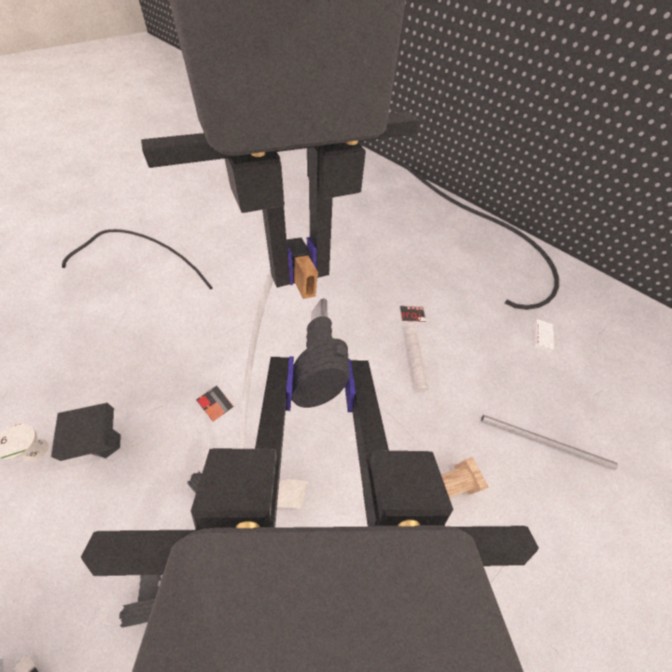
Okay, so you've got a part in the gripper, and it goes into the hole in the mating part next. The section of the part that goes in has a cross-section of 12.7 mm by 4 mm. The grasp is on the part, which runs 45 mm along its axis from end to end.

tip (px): (319, 306)
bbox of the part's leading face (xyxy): [311, 298, 327, 314]
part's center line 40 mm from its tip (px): (319, 378)
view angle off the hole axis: 45°
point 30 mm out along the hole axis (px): (333, 328)
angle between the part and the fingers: 16°
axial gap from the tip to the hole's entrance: 13 mm
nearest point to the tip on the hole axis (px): (320, 303)
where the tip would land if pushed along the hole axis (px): (309, 288)
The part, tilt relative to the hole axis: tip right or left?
right
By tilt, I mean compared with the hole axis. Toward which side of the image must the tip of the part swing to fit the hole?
Left
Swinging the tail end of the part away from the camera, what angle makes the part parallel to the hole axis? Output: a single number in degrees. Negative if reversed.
8
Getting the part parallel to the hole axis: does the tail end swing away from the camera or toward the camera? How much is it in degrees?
away, 8°
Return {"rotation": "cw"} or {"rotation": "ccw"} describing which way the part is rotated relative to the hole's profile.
{"rotation": "cw"}
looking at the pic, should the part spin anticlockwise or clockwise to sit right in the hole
anticlockwise
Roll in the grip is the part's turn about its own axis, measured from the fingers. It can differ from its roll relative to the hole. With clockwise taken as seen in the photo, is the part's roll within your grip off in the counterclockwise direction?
No
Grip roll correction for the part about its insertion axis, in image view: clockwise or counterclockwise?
counterclockwise
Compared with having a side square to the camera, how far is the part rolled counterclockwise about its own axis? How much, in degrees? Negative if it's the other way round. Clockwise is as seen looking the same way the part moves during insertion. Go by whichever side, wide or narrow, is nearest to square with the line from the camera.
-27
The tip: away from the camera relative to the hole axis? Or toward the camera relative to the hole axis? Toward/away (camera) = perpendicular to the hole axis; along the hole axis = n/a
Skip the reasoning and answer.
away
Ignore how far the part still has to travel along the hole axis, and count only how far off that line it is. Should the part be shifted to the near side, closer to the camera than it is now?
Yes
